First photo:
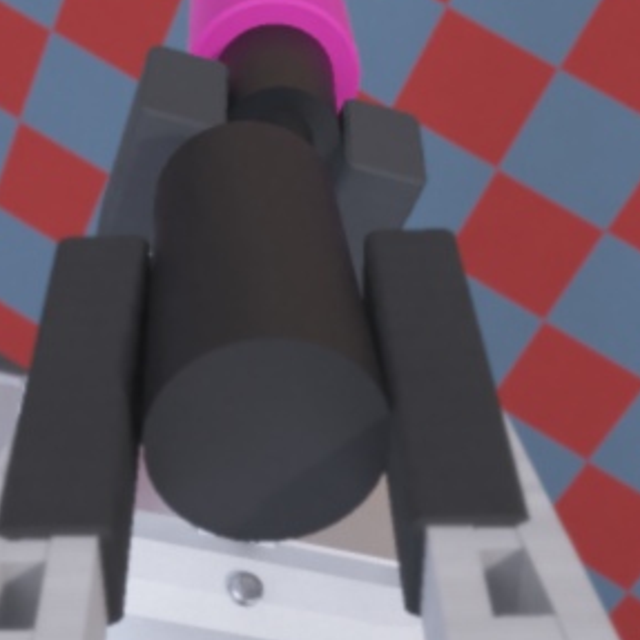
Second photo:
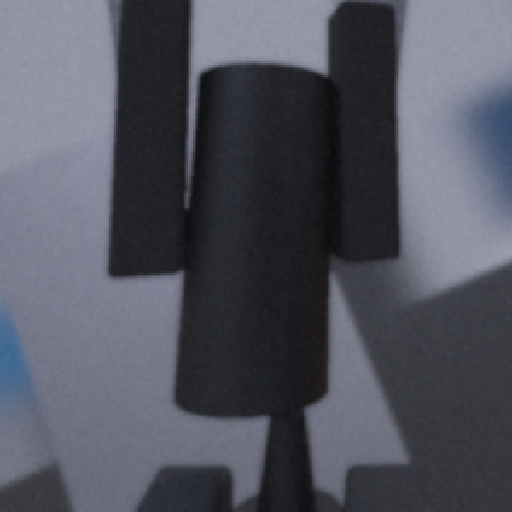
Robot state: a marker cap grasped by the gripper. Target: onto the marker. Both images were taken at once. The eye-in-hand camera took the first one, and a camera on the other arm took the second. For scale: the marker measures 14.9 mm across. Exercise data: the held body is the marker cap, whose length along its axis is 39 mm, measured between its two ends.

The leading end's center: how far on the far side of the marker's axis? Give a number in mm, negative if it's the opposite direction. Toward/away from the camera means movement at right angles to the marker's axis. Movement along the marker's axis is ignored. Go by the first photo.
-0.2
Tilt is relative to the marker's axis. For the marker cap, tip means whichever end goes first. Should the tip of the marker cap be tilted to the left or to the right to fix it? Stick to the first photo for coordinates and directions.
The tip should be tilted to the right.
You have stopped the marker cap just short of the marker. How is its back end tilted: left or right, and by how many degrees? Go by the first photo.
Right, 2°
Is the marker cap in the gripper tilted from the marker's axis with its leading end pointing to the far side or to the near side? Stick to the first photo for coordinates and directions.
Far side
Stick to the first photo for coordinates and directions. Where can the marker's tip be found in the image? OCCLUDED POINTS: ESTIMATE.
(284, 190)
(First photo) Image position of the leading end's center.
(244, 203)
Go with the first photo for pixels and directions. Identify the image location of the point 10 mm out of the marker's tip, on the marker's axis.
(290, 241)
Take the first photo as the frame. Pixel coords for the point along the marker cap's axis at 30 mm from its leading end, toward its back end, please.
(261, 373)
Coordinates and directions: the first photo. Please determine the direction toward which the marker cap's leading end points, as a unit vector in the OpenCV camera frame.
[-0.07, -0.43, 0.90]
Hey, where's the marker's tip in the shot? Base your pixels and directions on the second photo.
(287, 413)
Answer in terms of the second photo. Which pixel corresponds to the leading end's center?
(253, 395)
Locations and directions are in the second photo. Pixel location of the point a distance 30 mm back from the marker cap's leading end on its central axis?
(264, 148)
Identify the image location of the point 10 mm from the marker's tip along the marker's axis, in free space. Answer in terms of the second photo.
(289, 326)
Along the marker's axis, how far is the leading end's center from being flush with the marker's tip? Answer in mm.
2.5 mm
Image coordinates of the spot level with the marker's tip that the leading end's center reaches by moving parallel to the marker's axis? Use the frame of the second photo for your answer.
(252, 417)
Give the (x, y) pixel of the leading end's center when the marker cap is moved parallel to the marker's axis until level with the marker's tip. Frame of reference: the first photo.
(244, 191)
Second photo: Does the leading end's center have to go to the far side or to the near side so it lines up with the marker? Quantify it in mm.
Far side, 0.5 mm
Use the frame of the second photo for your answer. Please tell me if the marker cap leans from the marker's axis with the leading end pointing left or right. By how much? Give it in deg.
Left, 1°
